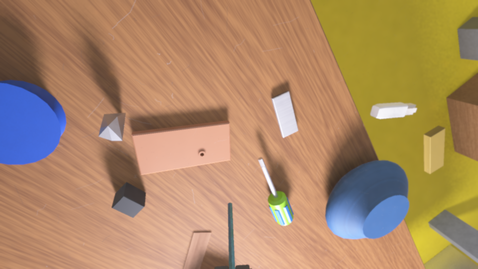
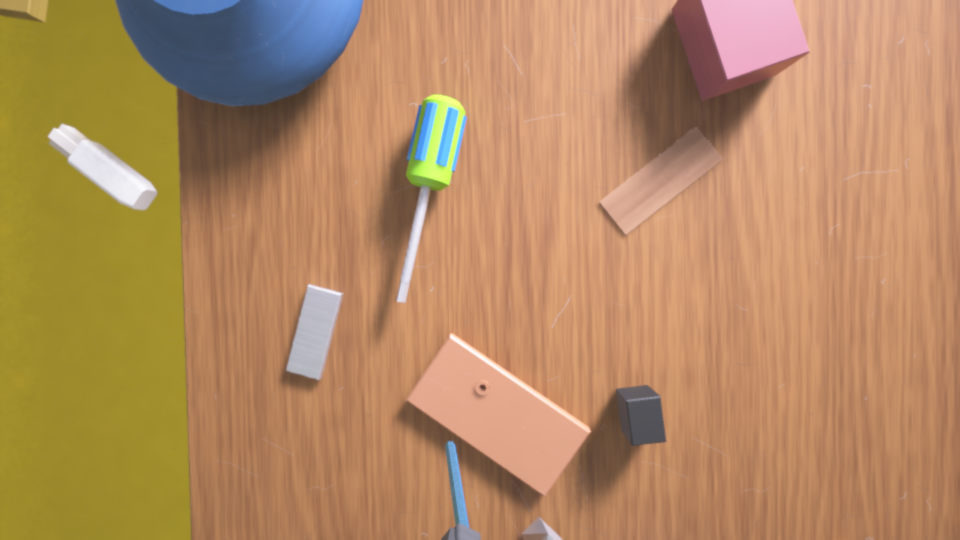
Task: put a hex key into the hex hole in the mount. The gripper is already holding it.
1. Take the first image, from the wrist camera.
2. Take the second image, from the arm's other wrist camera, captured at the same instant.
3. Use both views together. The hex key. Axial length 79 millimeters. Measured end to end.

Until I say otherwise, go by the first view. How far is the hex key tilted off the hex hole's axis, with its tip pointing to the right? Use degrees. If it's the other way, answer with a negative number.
13

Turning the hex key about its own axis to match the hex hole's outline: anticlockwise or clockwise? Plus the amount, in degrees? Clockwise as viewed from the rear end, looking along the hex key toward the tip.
Hard to tell from this view: somewhere between 16° clockwise and 19° anticlockwise. A closer look or another angle would help.

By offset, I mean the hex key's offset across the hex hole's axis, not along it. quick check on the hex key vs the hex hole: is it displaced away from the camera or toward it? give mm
toward the camera, 1.5 mm

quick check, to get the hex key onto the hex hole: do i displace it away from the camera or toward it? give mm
away from the camera, 1.5 mm

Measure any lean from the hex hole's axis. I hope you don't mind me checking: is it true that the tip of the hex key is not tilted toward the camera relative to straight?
Yes

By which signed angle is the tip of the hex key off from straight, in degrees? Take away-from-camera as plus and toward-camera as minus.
+3°

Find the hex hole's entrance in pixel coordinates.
x=202, y=154

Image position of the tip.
x=229, y=204

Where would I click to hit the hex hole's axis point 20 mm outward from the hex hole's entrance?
x=205, y=166

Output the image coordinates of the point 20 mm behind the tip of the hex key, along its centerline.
x=230, y=228

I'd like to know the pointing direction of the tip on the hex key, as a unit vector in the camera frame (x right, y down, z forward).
[-0.06, -0.42, 0.90]

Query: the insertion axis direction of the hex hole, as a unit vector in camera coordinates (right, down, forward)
[-0.29, -0.41, 0.87]

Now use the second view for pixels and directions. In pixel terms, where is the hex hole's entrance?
x=482, y=388

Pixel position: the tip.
x=449, y=445

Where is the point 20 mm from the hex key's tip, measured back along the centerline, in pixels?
x=455, y=482

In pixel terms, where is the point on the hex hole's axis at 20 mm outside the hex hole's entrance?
x=480, y=400

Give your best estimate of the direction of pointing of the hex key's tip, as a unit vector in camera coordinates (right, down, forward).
[-0.14, -0.16, 0.98]

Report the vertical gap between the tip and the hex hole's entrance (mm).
73.3

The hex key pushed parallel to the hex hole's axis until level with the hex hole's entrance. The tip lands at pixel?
x=467, y=385

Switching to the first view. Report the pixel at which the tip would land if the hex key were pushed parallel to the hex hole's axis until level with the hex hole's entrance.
x=209, y=150

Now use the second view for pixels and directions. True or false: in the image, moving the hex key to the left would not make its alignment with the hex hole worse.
False

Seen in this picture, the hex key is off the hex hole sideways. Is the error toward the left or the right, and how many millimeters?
Toward the left, 7.2 mm
